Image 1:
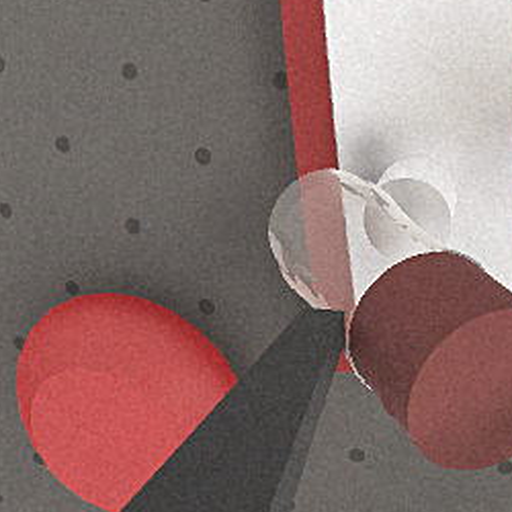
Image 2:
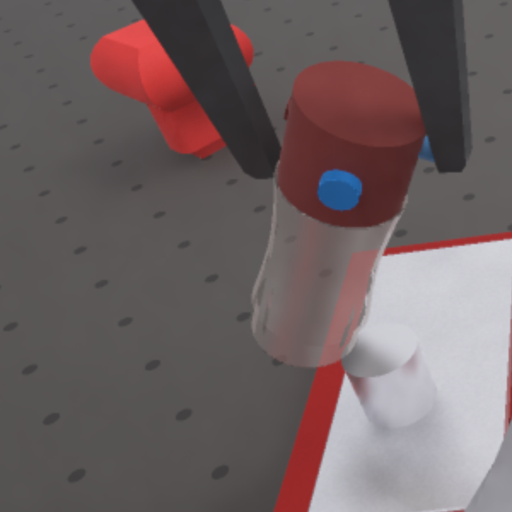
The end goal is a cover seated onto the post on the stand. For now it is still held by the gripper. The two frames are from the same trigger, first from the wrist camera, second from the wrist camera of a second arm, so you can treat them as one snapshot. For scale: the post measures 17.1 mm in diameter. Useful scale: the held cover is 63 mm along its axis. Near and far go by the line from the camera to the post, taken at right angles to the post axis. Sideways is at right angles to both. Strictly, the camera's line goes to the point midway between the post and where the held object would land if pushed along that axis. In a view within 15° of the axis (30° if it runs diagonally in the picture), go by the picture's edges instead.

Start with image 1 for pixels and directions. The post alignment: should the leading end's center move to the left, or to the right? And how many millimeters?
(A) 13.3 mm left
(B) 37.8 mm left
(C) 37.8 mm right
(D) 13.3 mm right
D
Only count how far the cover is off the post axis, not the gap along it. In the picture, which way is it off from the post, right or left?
left
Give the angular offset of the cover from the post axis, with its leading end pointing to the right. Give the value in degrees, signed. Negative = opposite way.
-28.3
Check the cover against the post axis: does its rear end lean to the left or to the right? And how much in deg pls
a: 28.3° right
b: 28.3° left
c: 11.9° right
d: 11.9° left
a
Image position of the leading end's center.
(324, 225)
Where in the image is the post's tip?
(407, 221)
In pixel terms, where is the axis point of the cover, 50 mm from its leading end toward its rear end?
(445, 346)
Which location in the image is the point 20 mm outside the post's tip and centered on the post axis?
(394, 255)
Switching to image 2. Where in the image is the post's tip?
(379, 349)
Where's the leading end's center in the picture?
(306, 328)
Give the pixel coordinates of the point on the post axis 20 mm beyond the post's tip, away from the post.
(350, 281)
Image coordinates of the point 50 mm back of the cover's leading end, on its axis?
(349, 158)
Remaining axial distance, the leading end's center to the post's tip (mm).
7.3 mm
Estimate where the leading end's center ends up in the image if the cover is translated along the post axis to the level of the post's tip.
(317, 351)
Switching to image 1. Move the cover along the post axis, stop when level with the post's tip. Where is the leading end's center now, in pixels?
(332, 214)
